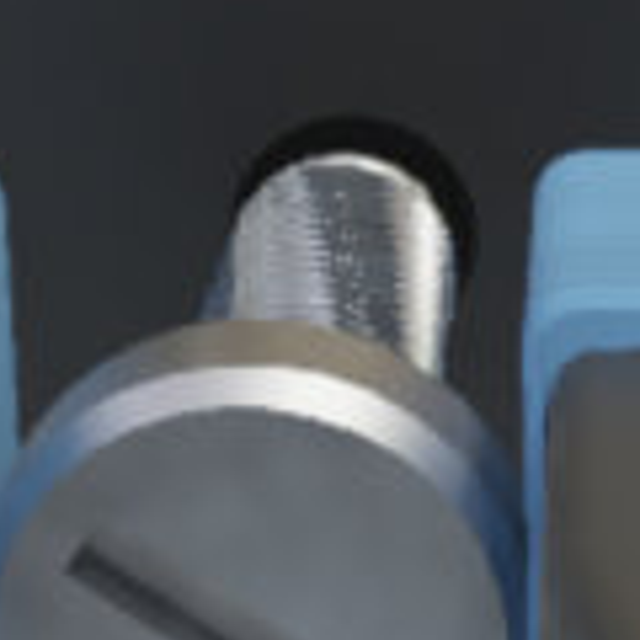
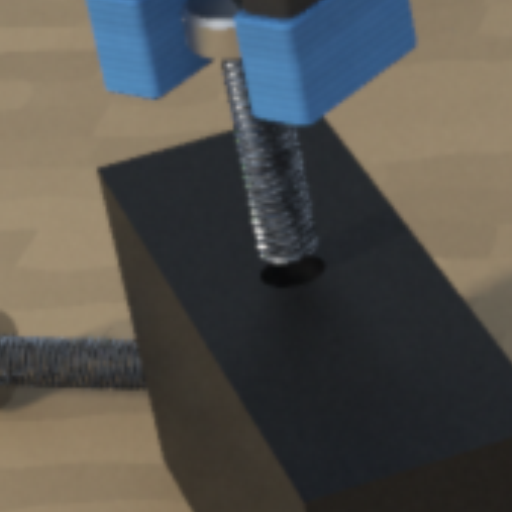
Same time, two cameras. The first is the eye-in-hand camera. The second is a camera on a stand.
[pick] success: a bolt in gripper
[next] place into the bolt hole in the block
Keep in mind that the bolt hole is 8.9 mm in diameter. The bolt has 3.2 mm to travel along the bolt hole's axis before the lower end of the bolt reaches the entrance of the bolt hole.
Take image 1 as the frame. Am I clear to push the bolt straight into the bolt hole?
Yes. It's lined up and straight, so guide it straight in.

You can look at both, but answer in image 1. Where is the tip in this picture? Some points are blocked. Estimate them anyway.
[343, 261]

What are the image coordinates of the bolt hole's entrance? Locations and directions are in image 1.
[353, 236]

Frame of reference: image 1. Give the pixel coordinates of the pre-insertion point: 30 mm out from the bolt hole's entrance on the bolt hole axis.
[287, 515]

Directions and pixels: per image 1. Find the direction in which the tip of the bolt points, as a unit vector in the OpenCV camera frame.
[-0.01, -0.29, 0.96]

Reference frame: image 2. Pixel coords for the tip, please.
[289, 250]

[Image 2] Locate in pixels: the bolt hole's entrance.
[292, 270]

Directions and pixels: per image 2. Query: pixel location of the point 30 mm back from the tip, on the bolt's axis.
[248, 49]

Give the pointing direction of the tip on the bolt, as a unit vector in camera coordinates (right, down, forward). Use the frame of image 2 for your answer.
[0.11, 0.87, 0.48]

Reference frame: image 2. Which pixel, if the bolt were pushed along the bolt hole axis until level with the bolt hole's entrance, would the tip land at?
[293, 271]

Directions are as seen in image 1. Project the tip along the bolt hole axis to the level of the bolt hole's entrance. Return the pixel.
[349, 236]
